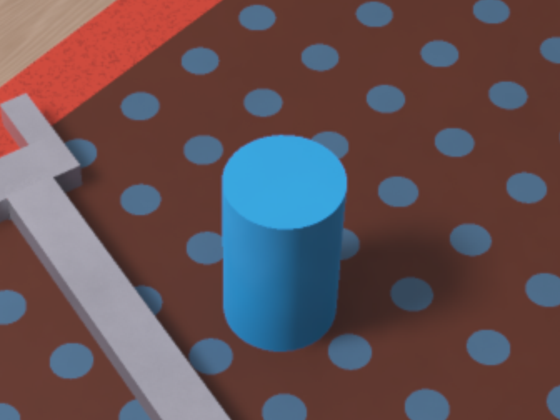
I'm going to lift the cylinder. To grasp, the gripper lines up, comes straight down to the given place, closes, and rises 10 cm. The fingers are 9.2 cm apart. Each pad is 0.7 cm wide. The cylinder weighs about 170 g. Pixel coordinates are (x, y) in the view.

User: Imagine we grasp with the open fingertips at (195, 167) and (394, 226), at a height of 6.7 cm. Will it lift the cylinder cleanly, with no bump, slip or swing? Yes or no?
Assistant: Yes
